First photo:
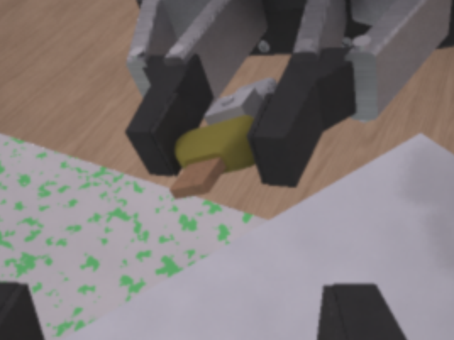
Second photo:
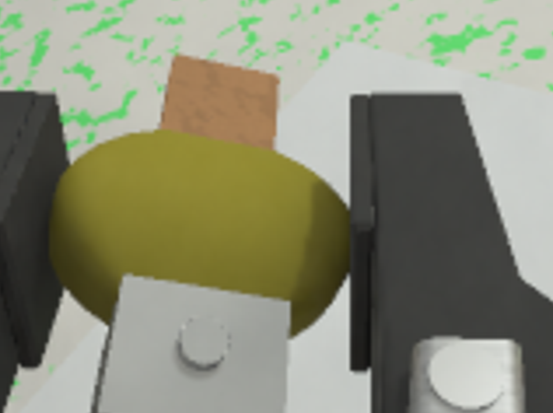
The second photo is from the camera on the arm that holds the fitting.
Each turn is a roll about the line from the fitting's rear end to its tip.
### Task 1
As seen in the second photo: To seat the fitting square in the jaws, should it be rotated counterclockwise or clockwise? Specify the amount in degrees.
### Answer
16.9° counterclockwise
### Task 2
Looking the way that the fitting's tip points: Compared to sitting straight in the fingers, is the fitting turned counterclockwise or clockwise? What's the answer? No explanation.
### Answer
Clockwise
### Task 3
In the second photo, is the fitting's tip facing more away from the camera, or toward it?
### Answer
Away
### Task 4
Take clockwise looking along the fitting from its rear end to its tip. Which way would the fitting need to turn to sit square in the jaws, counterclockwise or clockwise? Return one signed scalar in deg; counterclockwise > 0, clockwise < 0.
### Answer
16.9
